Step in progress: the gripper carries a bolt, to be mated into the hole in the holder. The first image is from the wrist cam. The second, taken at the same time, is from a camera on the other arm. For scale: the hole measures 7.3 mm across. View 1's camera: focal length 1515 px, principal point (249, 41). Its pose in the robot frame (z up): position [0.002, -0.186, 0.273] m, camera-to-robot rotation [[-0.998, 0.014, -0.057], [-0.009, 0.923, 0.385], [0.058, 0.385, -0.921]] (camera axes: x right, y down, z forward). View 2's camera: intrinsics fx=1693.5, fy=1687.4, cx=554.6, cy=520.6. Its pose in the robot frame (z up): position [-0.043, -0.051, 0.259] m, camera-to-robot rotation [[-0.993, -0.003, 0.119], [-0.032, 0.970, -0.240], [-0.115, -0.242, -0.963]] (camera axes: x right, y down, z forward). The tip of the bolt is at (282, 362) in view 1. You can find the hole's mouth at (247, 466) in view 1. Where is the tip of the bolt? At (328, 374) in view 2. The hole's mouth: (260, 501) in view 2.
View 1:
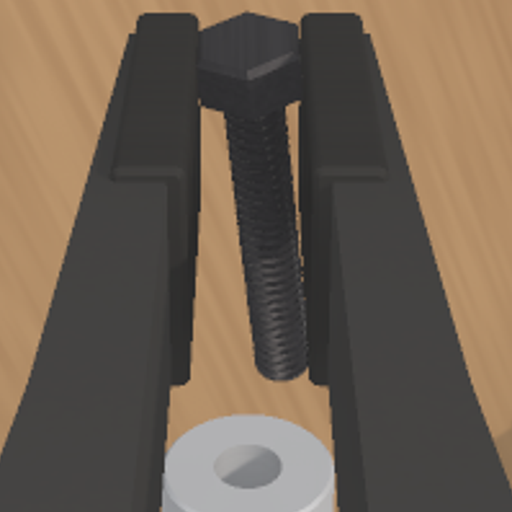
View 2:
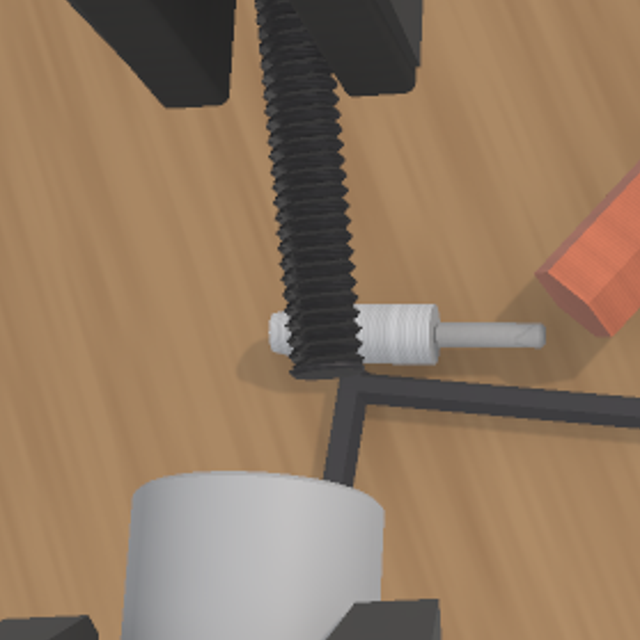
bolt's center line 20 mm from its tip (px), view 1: (266, 220)
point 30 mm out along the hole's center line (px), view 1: (247, 220)
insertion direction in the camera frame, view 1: [0.00, 0.92, 0.39]
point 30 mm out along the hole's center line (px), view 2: (283, 133)
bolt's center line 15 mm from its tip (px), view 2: (309, 184)
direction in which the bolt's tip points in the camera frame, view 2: [0.10, 0.99, -0.05]
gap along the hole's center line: 10.9 mm
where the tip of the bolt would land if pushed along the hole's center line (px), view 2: (320, 511)
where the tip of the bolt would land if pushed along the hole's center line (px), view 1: (281, 447)
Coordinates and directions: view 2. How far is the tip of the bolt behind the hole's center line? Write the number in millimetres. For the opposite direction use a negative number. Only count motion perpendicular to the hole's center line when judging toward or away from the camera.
1.8
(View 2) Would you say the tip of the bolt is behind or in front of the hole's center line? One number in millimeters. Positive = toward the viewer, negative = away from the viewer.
-1.8
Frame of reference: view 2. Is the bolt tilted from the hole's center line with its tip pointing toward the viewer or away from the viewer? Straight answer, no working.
away
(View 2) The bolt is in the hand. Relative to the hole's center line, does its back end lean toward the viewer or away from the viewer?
toward
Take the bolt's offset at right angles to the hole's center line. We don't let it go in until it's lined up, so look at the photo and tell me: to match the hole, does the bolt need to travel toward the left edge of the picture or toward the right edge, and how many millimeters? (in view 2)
Toward the left edge, 4.5 mm
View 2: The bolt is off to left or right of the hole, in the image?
Right
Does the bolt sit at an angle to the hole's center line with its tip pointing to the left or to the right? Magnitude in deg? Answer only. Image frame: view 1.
right, 5°
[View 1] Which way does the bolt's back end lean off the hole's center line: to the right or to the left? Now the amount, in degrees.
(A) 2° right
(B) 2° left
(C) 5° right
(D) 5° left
D
